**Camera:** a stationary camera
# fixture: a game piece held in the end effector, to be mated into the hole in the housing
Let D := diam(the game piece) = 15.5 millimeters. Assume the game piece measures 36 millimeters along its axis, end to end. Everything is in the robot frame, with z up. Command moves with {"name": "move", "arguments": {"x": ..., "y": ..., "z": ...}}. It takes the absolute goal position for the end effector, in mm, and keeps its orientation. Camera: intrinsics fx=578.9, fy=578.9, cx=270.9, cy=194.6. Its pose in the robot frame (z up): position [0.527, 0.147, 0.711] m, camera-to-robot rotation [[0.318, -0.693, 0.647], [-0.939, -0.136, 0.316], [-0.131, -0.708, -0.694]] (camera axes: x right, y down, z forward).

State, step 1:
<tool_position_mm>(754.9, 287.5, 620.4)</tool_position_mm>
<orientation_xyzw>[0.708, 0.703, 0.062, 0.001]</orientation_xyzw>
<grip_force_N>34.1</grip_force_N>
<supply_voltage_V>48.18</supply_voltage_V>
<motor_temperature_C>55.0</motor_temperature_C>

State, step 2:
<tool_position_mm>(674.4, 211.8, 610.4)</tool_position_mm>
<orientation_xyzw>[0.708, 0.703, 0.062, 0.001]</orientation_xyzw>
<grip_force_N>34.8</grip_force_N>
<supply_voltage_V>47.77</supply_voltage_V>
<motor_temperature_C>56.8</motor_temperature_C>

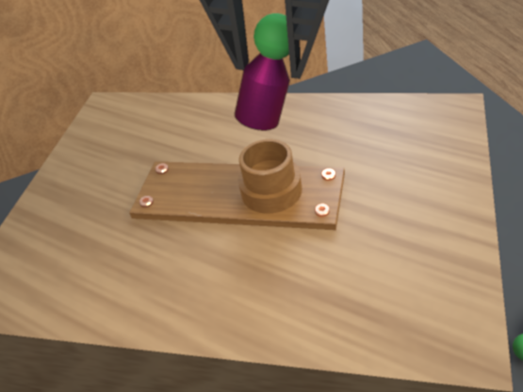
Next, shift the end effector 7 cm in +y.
{"name": "move", "arguments": {"x": 674.4, "y": 281.8, "z": 610.4}}

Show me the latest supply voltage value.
47.77 V

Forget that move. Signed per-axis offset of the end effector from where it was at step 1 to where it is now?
(-80.5, -75.7, -10.0)
